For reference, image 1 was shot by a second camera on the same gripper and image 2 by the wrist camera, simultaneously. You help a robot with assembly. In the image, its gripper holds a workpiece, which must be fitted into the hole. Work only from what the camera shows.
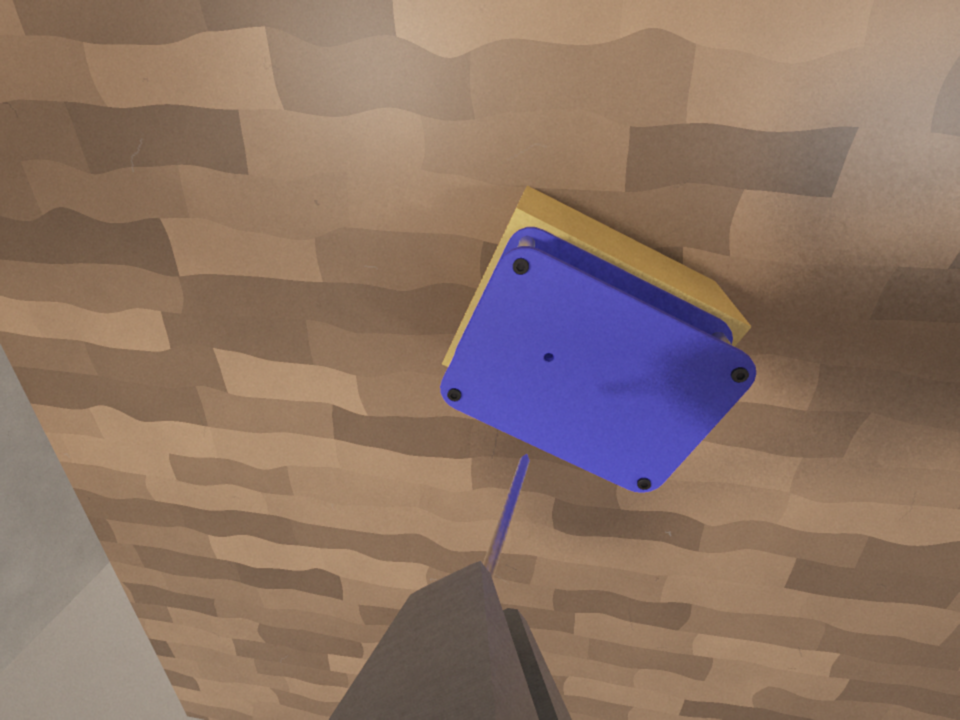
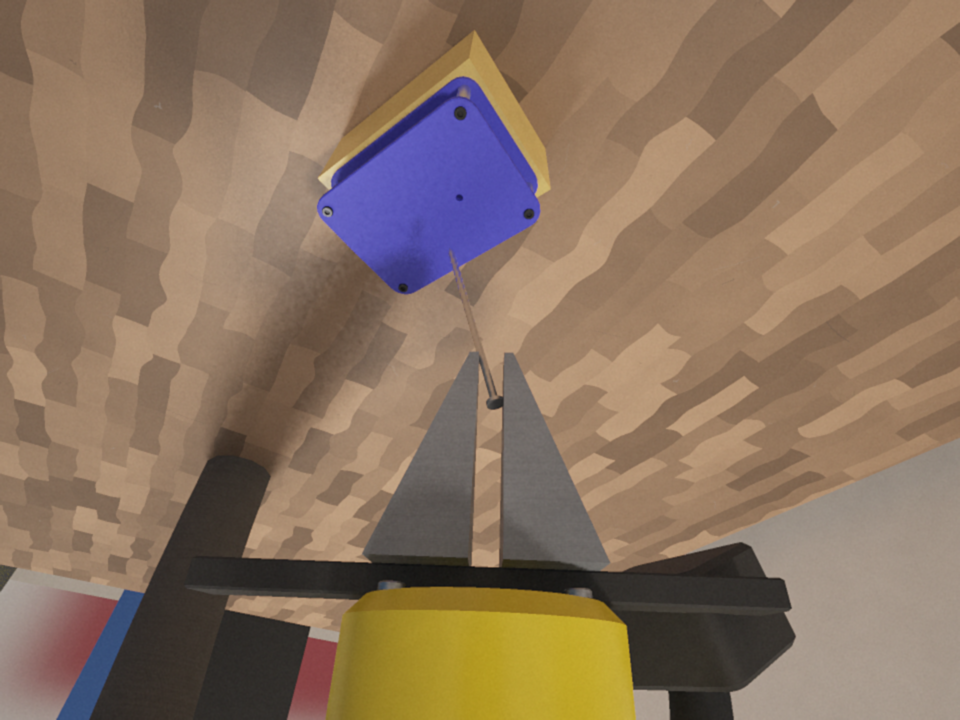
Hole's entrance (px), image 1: (548, 357)
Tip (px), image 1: (526, 454)
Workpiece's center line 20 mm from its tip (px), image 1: (511, 500)
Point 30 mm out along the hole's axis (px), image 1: (544, 416)
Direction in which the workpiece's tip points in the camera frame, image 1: [0.22, -0.23, 0.95]
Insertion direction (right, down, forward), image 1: [0.15, -0.47, 0.87]
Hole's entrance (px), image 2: (459, 198)
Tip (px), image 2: (449, 247)
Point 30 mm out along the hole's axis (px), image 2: (453, 239)
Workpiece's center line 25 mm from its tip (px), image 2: (464, 297)
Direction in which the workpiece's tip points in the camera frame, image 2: [-0.22, -0.73, 0.64]
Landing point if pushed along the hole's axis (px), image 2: (458, 188)
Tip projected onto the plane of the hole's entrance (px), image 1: (537, 363)
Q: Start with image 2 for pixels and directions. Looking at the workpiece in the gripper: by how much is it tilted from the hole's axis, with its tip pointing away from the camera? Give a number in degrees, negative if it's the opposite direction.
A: -1
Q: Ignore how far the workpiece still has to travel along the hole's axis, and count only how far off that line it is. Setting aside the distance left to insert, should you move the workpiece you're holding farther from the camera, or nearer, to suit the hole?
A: Farther
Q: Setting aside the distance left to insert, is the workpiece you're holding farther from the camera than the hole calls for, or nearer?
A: Nearer
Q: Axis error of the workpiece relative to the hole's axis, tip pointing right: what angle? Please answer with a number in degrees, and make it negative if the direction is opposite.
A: -15
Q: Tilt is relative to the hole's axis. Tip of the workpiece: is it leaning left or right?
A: Left.
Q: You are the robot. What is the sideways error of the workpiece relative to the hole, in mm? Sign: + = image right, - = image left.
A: -1 mm
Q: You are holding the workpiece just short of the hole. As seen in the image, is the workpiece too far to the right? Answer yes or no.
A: No
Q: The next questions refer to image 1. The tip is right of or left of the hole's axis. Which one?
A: Left
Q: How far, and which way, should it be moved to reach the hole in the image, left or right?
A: 3 mm right
